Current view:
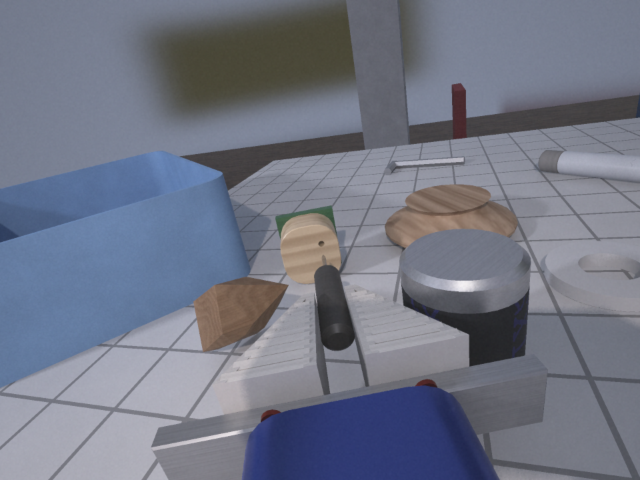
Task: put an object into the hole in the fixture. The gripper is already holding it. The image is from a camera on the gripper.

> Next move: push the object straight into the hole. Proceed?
Yes. It's lined up and straight, so push it straight in.

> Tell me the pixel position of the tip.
(323, 254)

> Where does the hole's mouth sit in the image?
(321, 243)

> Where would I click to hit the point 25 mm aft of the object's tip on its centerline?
(327, 281)

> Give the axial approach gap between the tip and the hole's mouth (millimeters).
13.6

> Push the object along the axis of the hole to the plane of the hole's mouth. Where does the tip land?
(320, 243)
